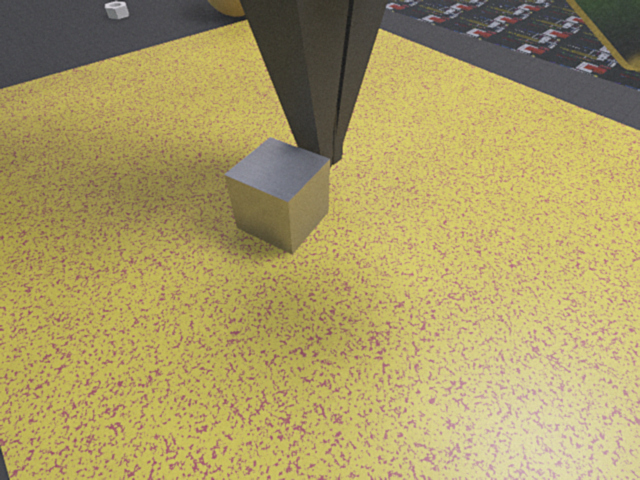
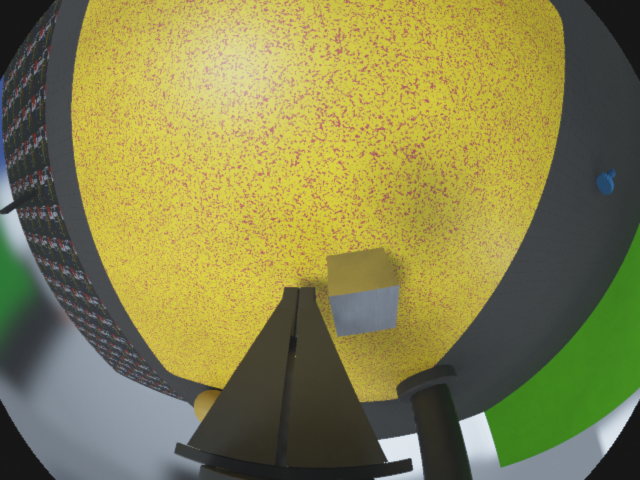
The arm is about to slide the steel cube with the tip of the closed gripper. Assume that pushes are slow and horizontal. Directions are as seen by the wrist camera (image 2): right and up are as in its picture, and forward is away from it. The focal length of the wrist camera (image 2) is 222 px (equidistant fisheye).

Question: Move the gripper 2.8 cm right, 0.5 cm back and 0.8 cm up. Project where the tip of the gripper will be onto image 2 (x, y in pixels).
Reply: [346, 286]

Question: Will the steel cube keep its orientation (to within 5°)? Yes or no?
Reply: No
